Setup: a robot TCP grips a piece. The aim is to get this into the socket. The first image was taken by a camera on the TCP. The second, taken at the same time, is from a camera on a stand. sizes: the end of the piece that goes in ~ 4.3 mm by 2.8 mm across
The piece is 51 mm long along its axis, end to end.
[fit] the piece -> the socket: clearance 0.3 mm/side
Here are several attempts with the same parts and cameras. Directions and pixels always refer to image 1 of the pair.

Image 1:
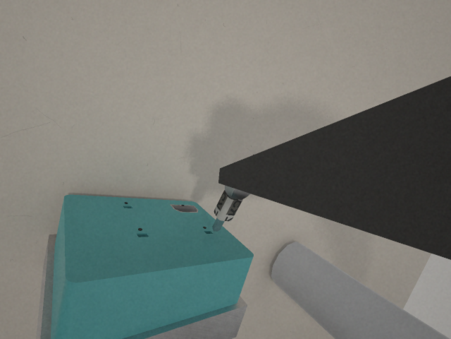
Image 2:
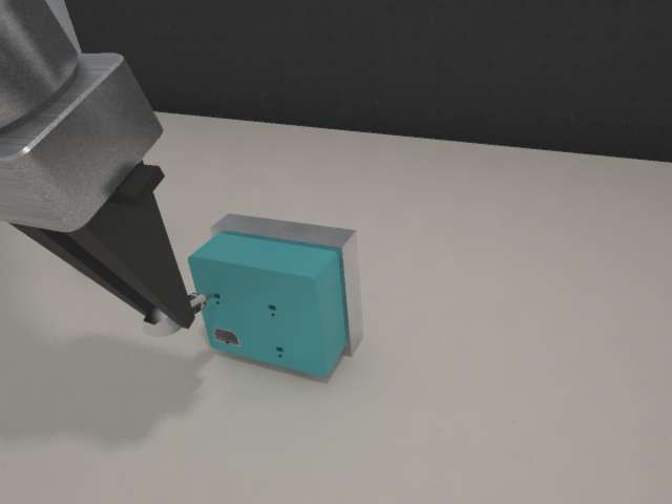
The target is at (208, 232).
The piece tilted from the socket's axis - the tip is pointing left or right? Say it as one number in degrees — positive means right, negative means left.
-9
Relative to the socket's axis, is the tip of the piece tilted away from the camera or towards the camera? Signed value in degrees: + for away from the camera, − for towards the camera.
10
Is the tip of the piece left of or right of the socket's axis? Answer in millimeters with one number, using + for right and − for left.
3
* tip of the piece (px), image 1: (215, 230)
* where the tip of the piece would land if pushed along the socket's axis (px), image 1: (213, 234)
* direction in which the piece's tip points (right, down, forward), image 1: [-0.41, 0.85, 0.32]
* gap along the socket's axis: 3 mm

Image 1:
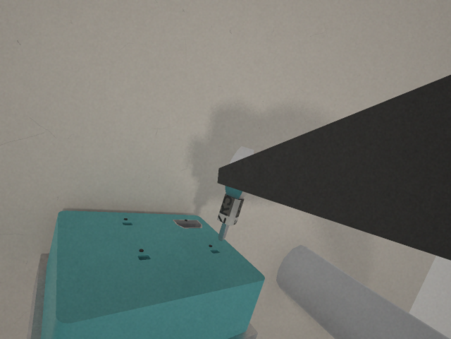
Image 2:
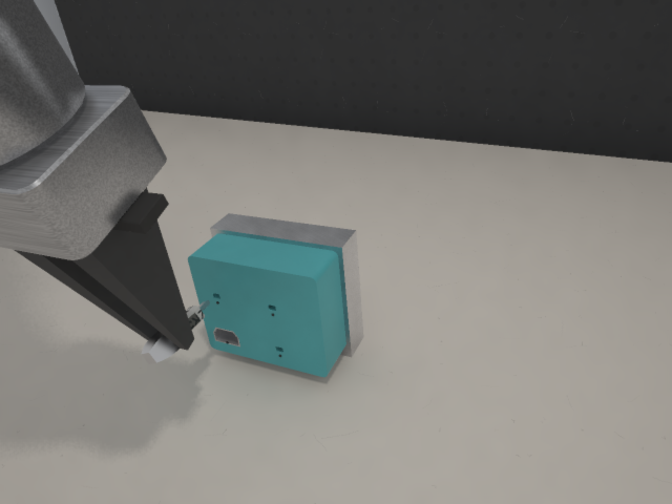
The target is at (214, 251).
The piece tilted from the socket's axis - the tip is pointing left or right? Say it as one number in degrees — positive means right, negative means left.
0
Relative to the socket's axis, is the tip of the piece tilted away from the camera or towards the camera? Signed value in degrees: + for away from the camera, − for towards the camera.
-2
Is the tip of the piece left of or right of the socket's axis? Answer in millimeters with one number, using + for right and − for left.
1
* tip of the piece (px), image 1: (220, 239)
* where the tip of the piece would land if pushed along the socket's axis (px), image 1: (217, 251)
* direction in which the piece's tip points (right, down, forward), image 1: [-0.30, 0.95, 0.09]
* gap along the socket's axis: 7 mm

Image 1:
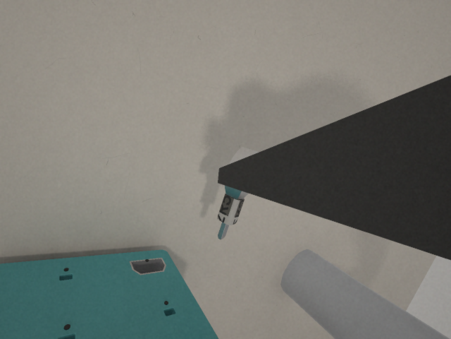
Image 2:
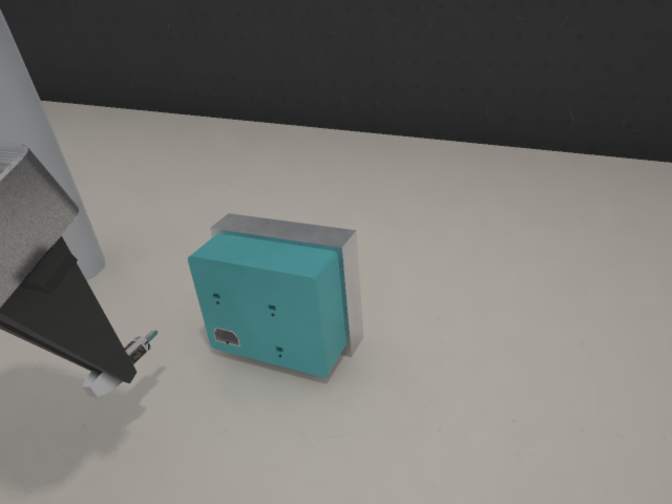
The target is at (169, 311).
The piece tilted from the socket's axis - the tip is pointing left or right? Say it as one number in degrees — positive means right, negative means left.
0
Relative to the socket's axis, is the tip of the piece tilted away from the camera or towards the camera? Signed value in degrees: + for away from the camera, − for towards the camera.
-2
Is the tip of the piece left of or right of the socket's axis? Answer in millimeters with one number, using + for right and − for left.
13
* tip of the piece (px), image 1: (220, 238)
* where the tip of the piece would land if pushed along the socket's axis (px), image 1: (205, 282)
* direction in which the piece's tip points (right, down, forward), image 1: [-0.31, 0.94, 0.14]
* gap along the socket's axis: 28 mm
